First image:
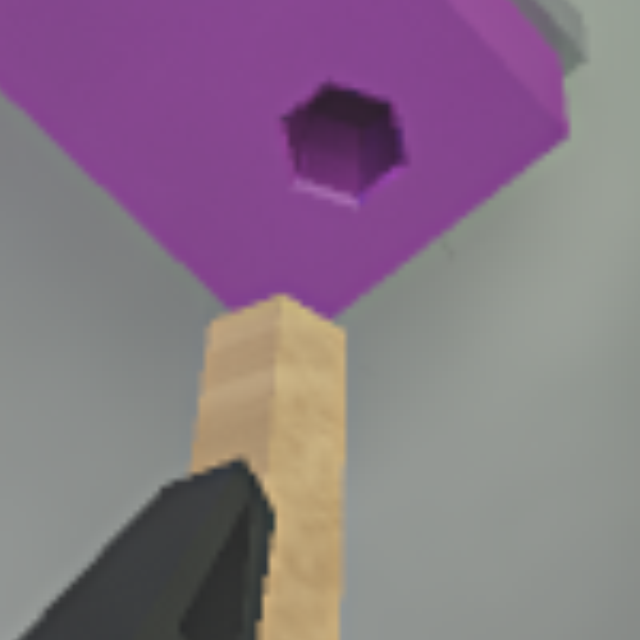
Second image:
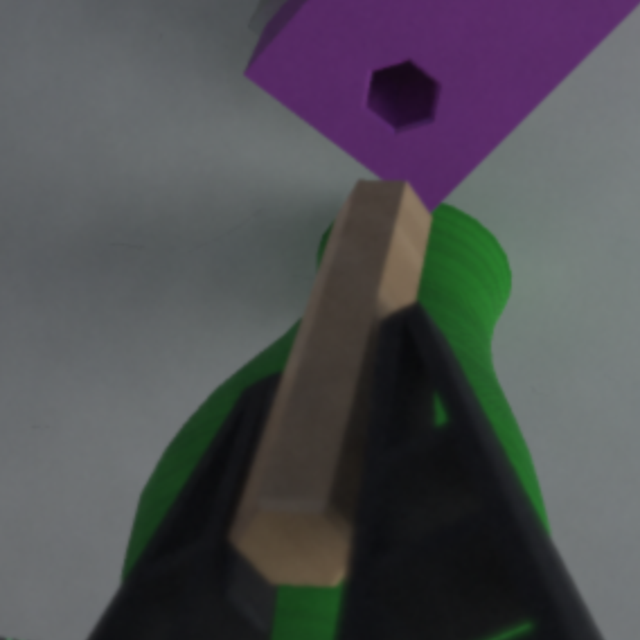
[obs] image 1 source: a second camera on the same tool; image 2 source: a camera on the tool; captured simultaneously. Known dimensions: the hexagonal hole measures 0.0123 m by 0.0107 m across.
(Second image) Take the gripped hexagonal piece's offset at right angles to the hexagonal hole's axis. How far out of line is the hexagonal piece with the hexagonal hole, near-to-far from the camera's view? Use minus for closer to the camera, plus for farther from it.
-2.5 mm
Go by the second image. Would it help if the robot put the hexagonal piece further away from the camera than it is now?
Yes
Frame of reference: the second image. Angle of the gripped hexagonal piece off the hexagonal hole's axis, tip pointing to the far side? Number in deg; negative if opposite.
-3.8
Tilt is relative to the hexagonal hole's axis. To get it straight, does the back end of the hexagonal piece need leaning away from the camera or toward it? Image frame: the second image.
Toward the camera
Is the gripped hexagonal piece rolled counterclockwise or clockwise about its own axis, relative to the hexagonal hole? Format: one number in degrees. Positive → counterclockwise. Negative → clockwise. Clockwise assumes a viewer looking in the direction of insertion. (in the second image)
-17.6
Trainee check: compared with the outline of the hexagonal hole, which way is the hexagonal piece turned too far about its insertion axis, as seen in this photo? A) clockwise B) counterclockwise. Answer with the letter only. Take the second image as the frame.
A
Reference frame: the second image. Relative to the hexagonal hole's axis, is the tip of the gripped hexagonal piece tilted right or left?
right
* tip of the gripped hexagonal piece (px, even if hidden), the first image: [276, 353]
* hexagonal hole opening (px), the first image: [342, 144]
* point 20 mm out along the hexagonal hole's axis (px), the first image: [328, 233]
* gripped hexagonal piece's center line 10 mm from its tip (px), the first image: [270, 432]
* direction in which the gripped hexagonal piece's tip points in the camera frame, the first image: [-0.06, -0.53, 0.85]
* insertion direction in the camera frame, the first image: [-0.02, -0.45, 0.89]
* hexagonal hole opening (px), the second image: [401, 96]
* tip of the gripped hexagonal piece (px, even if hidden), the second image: [385, 212]
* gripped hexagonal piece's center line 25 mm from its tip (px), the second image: [351, 338]
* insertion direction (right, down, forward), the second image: [-0.02, -0.45, 0.89]
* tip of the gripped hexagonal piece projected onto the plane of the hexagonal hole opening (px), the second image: [400, 82]
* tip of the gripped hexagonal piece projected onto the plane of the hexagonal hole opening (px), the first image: [316, 141]
